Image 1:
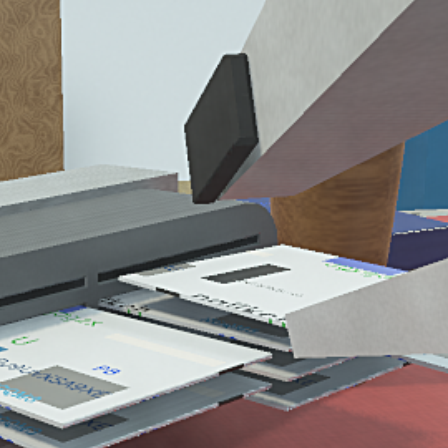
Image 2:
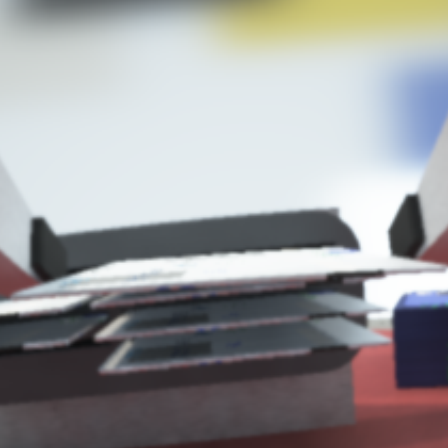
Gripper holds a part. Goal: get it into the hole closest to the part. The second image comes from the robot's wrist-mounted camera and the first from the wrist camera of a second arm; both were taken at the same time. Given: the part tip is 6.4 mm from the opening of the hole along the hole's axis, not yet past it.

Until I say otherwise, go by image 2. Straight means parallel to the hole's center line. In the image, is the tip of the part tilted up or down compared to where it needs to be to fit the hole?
up

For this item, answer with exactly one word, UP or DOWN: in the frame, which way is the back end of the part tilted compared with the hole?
DOWN

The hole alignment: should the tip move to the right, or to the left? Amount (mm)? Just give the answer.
0 mm

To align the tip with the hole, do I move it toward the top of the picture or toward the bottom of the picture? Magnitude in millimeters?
0 mm

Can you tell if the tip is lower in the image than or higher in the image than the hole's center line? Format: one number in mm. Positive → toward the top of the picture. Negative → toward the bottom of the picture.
0

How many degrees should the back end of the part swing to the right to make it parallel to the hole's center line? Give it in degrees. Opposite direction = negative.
2.1

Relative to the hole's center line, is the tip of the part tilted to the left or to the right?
Right
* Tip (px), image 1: (204, 261)
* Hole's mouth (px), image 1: (183, 257)
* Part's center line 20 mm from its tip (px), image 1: (271, 278)
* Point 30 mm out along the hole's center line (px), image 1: (287, 277)
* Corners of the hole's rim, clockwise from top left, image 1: (101, 274), (258, 235), (257, 243), (101, 282)
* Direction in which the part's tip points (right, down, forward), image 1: [-0.57, -0.25, 0.79]
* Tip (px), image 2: (227, 256)
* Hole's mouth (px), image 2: (226, 256)
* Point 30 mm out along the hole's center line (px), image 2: (232, 256)
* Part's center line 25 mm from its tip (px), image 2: (228, 260)
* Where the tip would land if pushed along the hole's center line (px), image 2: (226, 256)
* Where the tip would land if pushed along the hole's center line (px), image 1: (183, 257)
